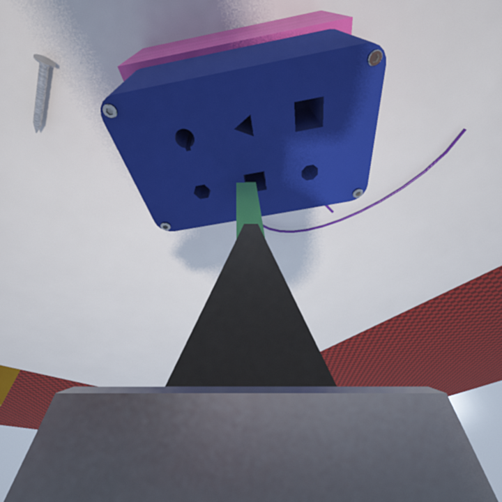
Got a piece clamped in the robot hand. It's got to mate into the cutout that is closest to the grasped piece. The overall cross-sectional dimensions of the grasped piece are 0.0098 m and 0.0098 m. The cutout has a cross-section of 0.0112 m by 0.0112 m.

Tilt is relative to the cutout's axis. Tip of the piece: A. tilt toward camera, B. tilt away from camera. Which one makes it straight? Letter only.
A
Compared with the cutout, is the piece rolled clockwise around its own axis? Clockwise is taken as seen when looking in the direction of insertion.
Yes
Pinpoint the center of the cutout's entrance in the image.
[255, 182]
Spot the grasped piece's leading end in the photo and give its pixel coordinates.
[246, 191]
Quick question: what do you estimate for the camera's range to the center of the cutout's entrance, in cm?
15.2 cm
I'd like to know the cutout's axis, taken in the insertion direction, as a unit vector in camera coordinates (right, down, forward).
[-0.07, -0.69, 0.72]
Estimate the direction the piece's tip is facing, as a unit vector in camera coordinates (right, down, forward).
[-0.04, -0.56, 0.83]
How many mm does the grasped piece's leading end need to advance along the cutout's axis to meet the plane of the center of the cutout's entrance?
7.1 mm
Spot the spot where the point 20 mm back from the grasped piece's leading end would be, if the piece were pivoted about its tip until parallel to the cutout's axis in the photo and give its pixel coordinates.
[248, 214]
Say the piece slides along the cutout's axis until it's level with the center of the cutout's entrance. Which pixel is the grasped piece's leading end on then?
[245, 184]
